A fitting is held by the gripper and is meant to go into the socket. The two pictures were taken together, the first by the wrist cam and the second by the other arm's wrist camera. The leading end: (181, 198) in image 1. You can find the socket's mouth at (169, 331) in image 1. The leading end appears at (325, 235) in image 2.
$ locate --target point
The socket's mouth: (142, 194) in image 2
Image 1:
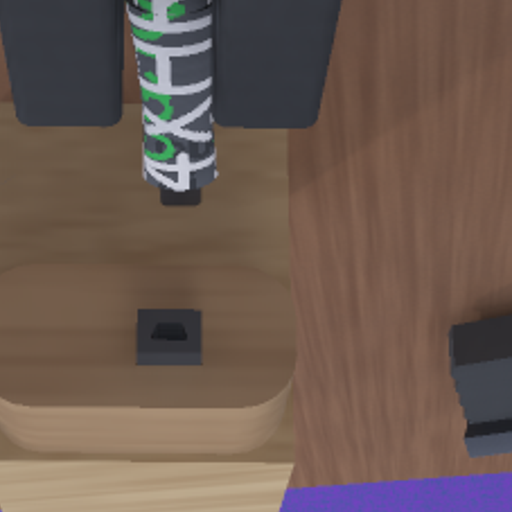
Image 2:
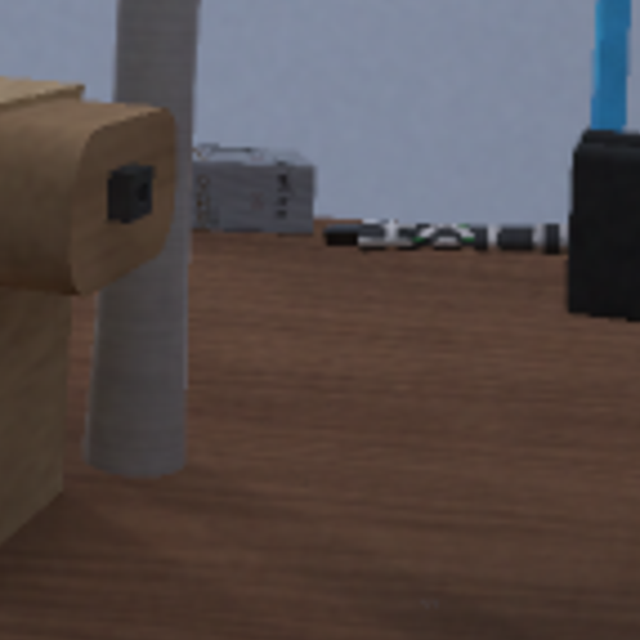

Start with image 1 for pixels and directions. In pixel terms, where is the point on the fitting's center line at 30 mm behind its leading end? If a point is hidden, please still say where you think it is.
(173, 24)
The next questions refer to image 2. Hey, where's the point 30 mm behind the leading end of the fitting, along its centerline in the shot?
(550, 239)
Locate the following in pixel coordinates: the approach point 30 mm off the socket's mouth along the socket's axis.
(349, 217)
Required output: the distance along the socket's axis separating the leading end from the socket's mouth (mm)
27 mm
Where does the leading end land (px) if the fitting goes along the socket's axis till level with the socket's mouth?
(139, 214)
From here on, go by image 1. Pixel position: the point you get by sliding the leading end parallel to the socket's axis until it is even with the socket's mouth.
(177, 314)
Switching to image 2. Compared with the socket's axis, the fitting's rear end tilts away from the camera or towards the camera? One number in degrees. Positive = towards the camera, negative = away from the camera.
-1
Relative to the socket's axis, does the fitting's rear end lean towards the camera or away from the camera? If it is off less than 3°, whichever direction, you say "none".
none
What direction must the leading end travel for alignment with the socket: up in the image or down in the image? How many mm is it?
up, 3 mm
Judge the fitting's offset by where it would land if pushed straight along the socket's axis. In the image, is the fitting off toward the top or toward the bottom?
Bottom
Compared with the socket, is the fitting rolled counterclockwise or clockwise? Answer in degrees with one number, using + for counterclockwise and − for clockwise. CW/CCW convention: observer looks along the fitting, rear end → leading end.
0
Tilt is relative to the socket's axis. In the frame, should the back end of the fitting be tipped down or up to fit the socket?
down
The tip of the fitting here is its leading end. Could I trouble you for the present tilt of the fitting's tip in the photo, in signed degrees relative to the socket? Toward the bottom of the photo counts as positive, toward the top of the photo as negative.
+5°
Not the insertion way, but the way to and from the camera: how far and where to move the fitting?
1 mm farther from the camera
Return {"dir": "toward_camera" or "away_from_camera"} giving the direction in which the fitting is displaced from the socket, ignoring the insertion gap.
{"dir": "toward_camera"}
